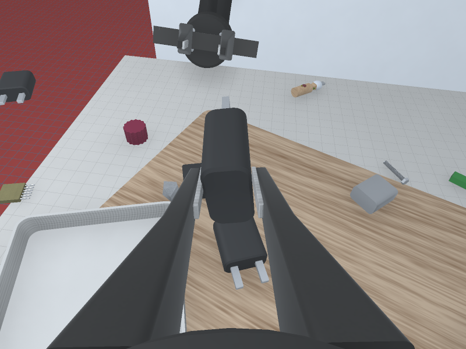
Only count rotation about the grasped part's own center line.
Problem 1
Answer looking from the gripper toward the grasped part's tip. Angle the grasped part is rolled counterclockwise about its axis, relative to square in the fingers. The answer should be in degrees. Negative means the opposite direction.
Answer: 5.9
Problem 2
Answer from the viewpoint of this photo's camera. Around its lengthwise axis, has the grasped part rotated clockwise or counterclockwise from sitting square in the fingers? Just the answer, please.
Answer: Counterclockwise
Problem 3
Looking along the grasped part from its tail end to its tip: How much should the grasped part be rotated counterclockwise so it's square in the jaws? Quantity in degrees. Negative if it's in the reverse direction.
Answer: -5.9
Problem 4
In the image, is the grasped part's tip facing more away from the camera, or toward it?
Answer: Away
